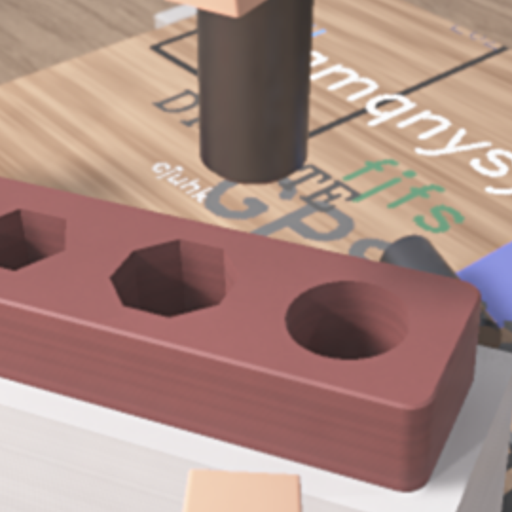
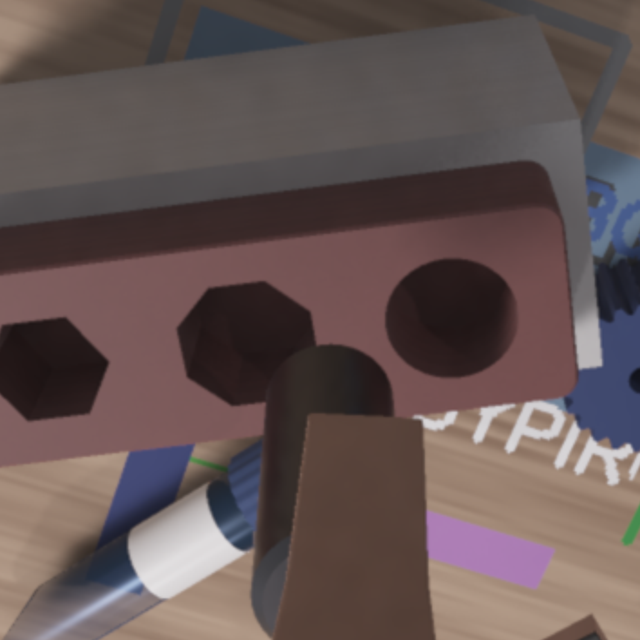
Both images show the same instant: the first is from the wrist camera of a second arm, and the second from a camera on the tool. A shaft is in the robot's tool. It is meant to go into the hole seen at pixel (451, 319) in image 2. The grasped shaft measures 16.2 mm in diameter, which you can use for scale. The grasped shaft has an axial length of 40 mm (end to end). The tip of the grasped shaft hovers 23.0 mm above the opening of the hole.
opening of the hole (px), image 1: [347, 318]
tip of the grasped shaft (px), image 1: [253, 160]
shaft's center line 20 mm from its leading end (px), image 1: [254, 37]
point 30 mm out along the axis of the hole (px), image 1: [349, 151]
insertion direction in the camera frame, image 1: [0.02, 0.80, 0.60]
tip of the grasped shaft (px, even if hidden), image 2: [329, 396]
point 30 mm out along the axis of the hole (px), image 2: [463, 433]
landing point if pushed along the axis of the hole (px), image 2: [335, 312]
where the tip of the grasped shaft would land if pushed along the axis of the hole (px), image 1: [258, 283]

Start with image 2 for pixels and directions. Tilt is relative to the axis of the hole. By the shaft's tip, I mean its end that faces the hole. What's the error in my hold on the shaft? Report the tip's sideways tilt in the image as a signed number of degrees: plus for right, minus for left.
-3°

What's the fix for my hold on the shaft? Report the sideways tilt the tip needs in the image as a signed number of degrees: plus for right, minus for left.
3°

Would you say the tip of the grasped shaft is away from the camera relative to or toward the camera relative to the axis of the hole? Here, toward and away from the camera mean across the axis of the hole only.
toward

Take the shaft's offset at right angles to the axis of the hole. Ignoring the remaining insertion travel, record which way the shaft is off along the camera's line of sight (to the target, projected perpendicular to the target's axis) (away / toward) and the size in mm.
Toward, 1.4 mm

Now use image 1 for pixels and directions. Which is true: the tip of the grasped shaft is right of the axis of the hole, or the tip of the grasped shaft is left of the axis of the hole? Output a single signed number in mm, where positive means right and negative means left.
-13.9

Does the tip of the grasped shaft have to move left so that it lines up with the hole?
no

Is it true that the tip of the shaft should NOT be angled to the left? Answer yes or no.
yes

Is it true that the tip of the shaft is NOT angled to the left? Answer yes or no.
no
